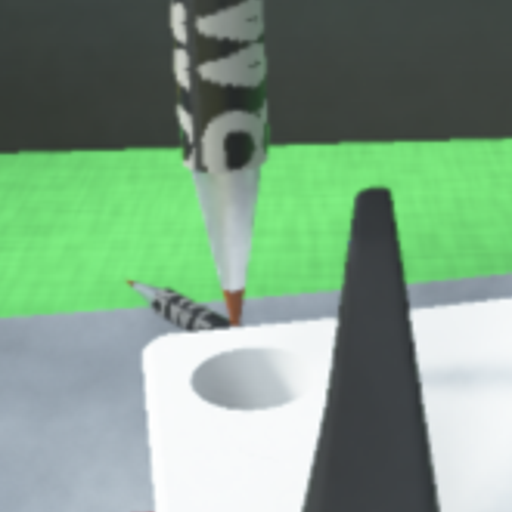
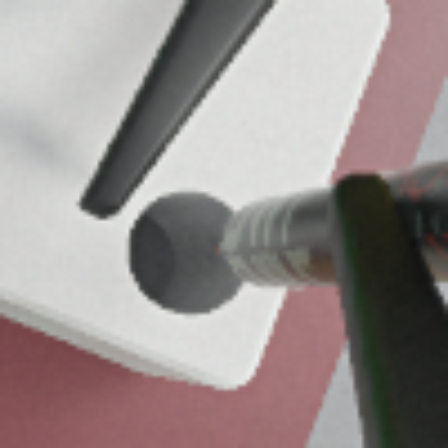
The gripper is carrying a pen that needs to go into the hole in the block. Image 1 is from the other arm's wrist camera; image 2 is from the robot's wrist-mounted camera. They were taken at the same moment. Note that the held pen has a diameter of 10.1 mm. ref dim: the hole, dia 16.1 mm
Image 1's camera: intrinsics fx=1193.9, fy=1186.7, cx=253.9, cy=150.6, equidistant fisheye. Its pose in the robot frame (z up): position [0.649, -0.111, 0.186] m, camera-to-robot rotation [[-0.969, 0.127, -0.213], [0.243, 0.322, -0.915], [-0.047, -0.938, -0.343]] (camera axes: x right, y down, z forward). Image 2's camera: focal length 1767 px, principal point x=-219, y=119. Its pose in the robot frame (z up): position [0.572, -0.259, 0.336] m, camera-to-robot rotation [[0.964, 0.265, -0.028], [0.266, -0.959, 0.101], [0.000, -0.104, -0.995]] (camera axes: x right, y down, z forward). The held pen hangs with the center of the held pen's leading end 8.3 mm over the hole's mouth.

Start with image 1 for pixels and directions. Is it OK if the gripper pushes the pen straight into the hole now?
Yes. It's lined up and straight, so slide it straight in.
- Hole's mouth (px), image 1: x=252, y=377
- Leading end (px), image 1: x=235, y=324
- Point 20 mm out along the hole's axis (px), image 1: x=244, y=235
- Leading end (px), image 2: x=220, y=249
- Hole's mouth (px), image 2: x=189, y=252
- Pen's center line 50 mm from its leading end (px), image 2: x=349, y=233
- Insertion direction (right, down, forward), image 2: [0.00, 0.10, 0.99]
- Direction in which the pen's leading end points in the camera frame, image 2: [0.00, 0.10, 0.99]
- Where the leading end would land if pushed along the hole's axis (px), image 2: x=204, y=251
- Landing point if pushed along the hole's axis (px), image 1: x=239, y=382
